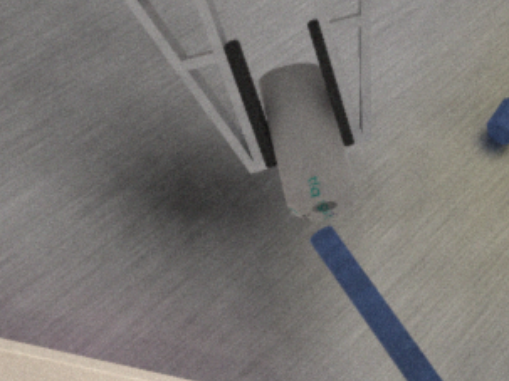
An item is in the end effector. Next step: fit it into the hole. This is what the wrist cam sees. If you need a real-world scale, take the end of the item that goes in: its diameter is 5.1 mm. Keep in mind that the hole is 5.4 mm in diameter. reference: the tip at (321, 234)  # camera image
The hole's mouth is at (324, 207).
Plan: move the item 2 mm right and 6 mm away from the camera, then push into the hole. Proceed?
No. Swing the item's rear end 19° left and 4° away from the camera, pivoting on its tip. Then make that move, and guide it straight in.
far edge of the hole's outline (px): (325, 211)
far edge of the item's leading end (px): (322, 239)
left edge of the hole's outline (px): (311, 210)
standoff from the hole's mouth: 7 mm
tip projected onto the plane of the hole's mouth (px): (312, 199)
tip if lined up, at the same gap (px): (333, 240)
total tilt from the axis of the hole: 20°
